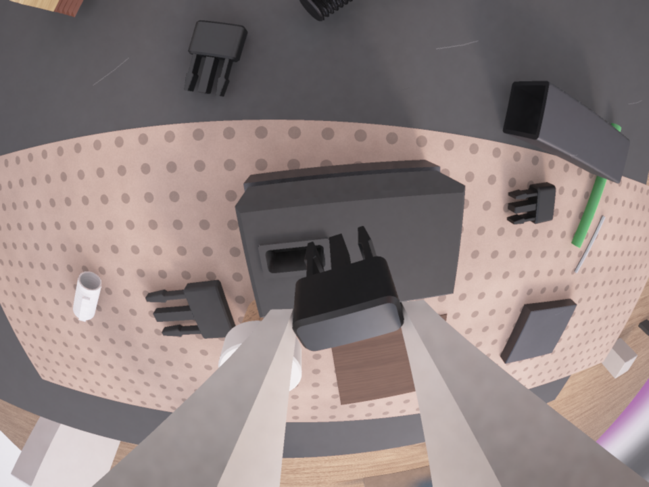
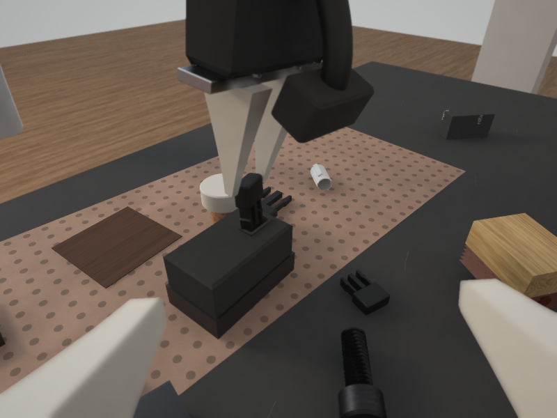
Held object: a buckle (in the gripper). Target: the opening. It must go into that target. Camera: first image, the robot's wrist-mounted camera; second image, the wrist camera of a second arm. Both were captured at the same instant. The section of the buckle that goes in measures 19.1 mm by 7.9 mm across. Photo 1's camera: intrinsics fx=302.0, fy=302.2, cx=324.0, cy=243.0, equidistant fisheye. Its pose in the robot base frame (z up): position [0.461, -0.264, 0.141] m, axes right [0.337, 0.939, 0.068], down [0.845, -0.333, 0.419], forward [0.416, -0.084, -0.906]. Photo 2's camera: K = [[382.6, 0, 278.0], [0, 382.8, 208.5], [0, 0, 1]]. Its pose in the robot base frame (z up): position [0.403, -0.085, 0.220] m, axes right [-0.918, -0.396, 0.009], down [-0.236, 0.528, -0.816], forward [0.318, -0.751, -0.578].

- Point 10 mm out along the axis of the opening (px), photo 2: (255, 212)
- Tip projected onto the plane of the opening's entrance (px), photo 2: (252, 238)
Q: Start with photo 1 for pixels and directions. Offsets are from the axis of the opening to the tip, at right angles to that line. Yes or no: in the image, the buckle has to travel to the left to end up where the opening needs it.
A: Yes
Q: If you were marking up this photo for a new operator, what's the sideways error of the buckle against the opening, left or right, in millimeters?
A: Right, 14.3 mm
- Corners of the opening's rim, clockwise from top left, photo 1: (264, 250), (323, 244), (325, 268), (268, 273)
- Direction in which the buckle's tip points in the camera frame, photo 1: [-0.02, -0.53, 0.85]
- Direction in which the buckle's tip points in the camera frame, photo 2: [0.05, 0.88, 0.48]
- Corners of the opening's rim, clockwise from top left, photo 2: (241, 227), (259, 214), (269, 219), (251, 232)
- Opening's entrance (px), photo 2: (255, 223)
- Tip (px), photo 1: (339, 245)
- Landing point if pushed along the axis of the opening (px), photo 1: (334, 228)
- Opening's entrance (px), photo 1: (295, 259)
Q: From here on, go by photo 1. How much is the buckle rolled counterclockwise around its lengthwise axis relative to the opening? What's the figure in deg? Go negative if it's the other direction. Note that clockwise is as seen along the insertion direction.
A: 15
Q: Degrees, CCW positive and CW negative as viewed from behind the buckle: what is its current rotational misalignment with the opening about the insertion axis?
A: 15°
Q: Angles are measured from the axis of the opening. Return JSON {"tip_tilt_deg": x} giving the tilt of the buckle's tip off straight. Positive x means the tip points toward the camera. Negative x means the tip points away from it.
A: {"tip_tilt_deg": 7}
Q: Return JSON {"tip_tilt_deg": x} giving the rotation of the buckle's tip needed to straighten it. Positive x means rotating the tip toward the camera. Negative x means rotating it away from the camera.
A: {"tip_tilt_deg": -7}
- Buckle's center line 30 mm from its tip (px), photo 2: (248, 183)
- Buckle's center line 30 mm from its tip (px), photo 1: (348, 320)
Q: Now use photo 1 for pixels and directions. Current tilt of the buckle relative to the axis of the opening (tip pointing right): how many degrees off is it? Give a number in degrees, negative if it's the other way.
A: 3
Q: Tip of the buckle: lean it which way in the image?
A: Left
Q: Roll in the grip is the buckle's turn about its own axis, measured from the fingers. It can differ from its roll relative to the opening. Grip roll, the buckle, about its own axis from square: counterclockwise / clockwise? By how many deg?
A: Counterclockwise, 14 degrees
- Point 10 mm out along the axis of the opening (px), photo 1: (295, 274)
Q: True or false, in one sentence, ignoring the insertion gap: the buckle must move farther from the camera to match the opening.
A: True, it must move farther from the camera.
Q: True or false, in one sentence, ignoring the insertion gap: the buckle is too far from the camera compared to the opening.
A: False, it is not too far from the camera.
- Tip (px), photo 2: (252, 223)
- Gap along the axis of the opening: 13.1 mm
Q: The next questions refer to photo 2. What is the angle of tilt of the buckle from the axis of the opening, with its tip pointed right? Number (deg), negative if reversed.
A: 3
